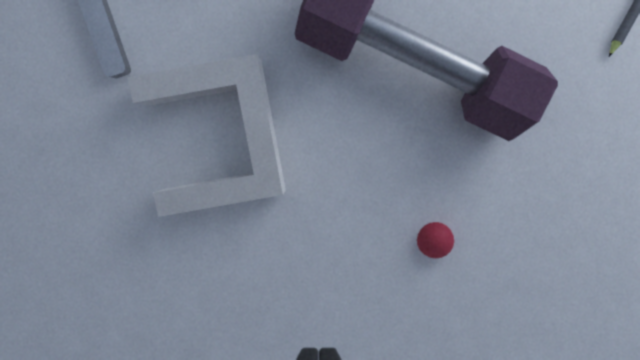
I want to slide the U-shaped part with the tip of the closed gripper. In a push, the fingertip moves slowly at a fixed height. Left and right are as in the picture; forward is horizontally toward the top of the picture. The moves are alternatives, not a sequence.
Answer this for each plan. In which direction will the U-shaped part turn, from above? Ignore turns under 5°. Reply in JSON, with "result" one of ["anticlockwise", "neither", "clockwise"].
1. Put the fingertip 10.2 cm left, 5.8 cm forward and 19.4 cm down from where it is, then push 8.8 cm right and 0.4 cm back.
{"result": "anticlockwise"}
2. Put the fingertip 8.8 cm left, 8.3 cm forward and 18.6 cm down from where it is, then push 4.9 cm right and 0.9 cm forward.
{"result": "neither"}
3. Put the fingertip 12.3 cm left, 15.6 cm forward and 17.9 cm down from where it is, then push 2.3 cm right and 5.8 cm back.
{"result": "anticlockwise"}
